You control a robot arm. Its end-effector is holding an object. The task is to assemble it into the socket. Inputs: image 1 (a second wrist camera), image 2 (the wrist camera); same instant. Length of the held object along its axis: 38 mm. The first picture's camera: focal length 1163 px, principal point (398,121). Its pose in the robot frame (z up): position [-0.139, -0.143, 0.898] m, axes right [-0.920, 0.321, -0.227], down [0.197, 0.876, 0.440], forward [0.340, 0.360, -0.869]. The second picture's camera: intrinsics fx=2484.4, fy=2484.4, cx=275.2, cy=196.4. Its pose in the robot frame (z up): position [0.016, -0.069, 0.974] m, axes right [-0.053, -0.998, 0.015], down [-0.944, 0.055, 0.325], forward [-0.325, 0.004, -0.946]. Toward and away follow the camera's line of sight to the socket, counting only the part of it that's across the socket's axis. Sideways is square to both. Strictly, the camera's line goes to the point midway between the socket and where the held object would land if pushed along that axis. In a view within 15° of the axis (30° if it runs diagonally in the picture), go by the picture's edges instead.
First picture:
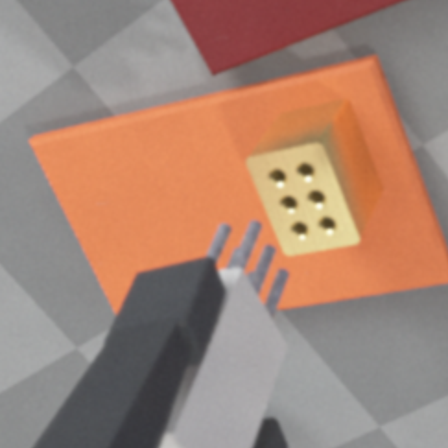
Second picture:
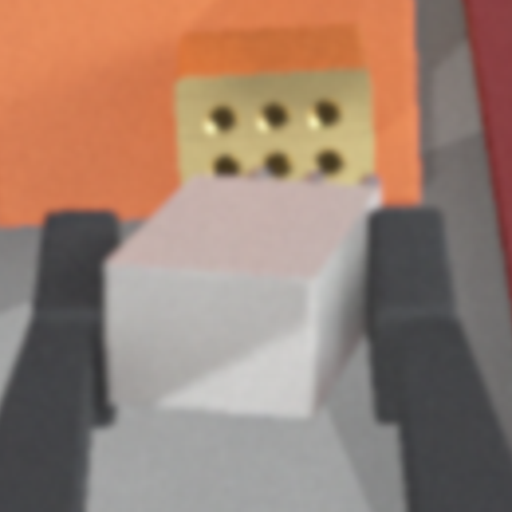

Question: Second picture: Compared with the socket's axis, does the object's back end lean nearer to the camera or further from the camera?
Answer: Nearer

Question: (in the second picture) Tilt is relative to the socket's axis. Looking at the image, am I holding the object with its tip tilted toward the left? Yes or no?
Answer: No

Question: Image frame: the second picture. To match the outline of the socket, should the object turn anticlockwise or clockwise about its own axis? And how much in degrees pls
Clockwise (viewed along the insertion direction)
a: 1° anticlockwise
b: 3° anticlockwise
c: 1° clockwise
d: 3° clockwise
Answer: b

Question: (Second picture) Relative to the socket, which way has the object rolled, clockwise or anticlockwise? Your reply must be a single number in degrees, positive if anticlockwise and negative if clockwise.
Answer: -3
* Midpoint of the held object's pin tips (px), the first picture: (254,250)
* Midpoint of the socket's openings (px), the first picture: (302,201)
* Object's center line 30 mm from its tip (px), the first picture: (185,420)
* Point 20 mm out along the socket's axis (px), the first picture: (262,268)
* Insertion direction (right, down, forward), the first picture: [0.23, -0.44, 0.87]
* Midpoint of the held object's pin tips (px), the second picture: (314,207)
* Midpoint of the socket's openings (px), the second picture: (275,141)
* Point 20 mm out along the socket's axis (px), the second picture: (279,209)
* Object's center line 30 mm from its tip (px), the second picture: (234,309)
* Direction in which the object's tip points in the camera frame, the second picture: [0.22, -0.26, 0.94]
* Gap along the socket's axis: 20 mm
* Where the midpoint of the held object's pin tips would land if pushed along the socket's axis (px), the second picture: (308,140)
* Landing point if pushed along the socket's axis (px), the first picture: (296,184)

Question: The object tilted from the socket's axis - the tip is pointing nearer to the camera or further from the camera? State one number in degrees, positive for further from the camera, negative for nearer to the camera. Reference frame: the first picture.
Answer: -12

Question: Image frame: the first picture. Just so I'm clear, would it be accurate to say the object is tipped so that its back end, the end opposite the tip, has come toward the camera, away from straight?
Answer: No

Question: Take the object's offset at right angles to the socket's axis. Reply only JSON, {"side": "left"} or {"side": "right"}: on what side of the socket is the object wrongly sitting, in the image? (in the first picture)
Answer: {"side": "left"}

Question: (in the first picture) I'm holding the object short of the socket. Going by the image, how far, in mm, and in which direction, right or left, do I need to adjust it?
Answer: 2 mm, right

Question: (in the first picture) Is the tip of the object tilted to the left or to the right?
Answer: The tip is tilted to the left.

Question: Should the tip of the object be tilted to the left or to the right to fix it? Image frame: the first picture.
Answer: The tip should be tilted to the right.
